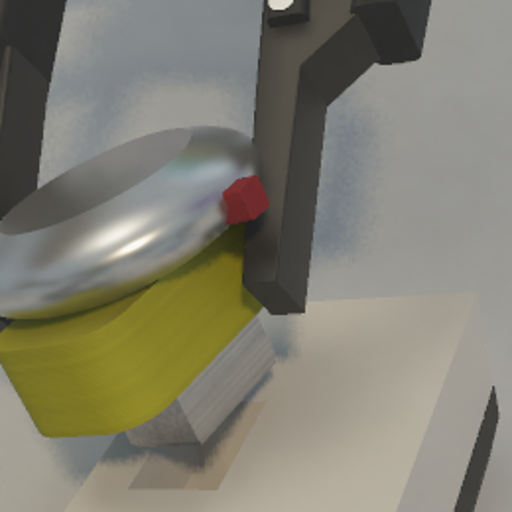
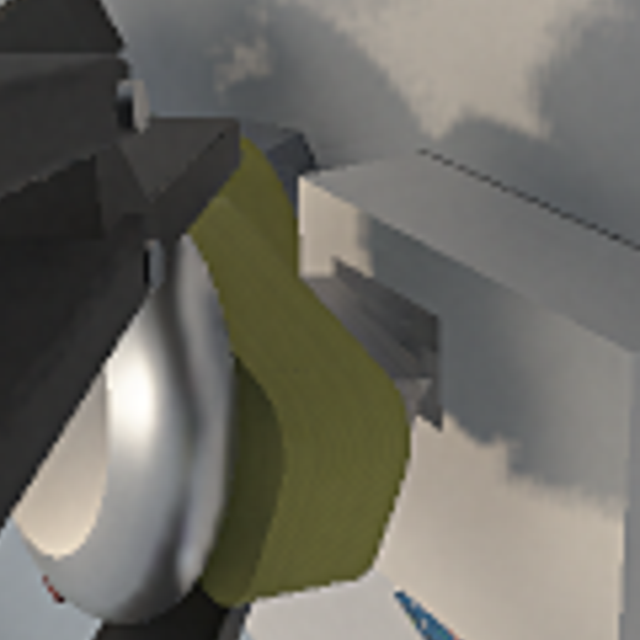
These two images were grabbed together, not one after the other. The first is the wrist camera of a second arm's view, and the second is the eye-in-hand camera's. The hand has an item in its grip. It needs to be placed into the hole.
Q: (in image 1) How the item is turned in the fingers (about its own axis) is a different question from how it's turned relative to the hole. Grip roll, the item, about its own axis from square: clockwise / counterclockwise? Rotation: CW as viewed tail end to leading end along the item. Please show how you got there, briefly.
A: Across its leading end, its midline runs from (169, 445) to (242, 366)
Square in the fingers, that would run from (185, 443) to (227, 369)
So it's rolled about 16° clockwise
Final answer: clockwise

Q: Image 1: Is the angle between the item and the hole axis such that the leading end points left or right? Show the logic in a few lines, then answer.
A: Leading end at (207, 404)
30 mm back along its center line: (135, 261)
If it were straight, that would be at (164, 257)
The difference has a component of 29.8 px left
At about 5.85 px/mm, that's 29.8 / 5.85 = 5.1 mm
Its tail end leans asin(5.1 / 30) = 10° that way, so its leading end points right
Final answer: right

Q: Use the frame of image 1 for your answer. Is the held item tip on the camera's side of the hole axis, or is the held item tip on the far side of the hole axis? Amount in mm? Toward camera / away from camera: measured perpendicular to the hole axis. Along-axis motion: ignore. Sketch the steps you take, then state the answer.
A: Image 1: leading end at (207, 404), hole at (199, 443)
Image 2: leading end at (367, 372), hole at (385, 341)
Let g be the gap along the axis, d the offset away from image 1's camera, and s the offset to the right in image 1
s ≈ 3.4 mm
In image 1 it looks 6.3 mm out along the axis: 0.86 g + 0.52 d = 6.3
In image 2 it looks 3.7 mm out along the axis: 0.87 g - 0.48 d = 3.7
Solving: g = 5.7 mm, d = 2.7 mm
Final answer: 2.7 mm to the far side

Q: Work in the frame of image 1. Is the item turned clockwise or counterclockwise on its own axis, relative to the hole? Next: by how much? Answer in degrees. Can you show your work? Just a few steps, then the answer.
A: Across its leading end, its midline runs from (169, 445) to (242, 366)
Matched to the hole, that would run from (182, 444) to (230, 368)
So it's rolled about 13° clockwise
Final answer: 13° clockwise

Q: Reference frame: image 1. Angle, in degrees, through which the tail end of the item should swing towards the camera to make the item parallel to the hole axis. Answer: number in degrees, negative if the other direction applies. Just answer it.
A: 6

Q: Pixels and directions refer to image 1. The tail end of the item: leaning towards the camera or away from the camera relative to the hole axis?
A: away

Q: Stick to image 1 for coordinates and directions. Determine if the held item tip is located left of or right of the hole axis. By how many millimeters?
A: 3.4 mm right

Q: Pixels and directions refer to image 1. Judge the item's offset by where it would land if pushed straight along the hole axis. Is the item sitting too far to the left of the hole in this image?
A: No

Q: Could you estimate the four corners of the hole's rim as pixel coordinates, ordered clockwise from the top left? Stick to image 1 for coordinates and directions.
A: (182, 402), (266, 401), (217, 490), (127, 488)

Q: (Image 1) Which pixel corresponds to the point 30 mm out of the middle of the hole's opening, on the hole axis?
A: (156, 298)

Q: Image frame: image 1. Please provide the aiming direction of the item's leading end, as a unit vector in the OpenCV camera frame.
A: [0.43, 0.82, 0.37]

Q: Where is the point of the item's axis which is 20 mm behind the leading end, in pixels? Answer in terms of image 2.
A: (238, 384)

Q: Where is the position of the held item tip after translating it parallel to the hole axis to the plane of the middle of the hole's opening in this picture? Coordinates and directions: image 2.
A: (401, 361)

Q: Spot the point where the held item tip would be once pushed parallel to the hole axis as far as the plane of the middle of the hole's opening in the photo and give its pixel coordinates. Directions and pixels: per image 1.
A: (214, 431)

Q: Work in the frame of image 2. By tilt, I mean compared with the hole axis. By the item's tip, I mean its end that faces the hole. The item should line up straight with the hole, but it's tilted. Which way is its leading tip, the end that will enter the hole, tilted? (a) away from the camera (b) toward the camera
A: a

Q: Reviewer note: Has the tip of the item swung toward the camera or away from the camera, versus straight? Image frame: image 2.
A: The tip has swung 6° away from the camera.

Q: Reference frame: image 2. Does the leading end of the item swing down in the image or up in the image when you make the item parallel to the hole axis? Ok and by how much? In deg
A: 10° up

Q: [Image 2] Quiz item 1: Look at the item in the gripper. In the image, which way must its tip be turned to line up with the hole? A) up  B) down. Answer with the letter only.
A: A
